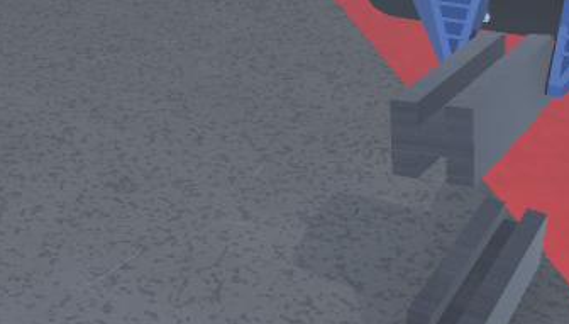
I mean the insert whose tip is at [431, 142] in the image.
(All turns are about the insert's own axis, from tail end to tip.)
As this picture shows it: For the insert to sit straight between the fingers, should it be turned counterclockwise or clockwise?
Clockwise
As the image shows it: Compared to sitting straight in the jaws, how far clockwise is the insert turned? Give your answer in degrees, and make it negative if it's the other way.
-8
